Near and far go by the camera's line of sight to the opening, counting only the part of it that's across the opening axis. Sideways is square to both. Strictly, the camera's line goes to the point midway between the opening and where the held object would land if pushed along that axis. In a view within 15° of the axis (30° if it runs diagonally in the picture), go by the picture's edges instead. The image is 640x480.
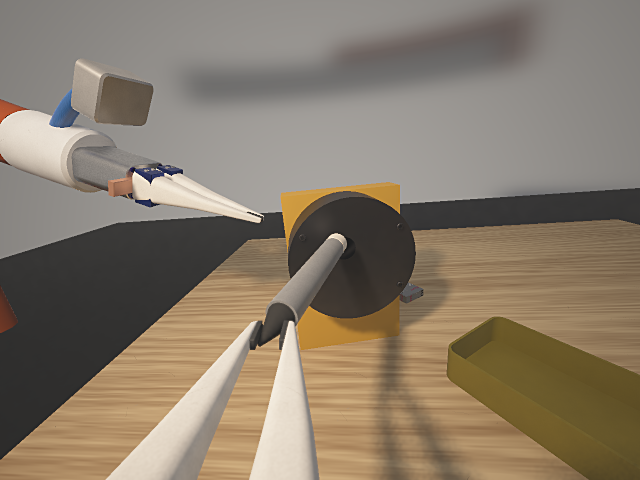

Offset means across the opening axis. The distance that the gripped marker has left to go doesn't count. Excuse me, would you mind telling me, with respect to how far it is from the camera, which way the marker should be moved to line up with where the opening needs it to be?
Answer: Farther from the camera
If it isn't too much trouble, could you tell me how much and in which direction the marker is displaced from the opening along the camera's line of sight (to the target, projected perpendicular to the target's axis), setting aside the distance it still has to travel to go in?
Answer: 15.1 mm toward the camera
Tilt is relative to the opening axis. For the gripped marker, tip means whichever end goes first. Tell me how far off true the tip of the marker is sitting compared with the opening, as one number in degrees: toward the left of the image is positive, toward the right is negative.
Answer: -22°
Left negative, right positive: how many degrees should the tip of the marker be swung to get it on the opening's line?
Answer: -22°
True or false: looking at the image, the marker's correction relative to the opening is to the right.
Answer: True
